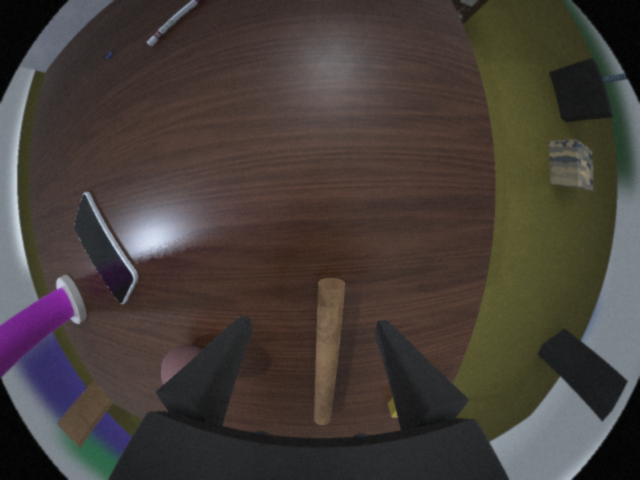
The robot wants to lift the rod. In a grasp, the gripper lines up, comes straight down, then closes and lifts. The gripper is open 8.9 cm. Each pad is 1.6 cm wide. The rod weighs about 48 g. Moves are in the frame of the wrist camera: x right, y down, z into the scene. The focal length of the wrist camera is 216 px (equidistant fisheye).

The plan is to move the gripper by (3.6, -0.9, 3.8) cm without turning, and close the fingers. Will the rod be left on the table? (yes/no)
no

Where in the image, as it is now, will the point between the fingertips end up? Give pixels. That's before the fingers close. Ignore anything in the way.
(356, 301)

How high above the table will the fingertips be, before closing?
0.7 cm

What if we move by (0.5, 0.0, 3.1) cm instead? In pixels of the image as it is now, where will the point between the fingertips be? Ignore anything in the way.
(320, 314)
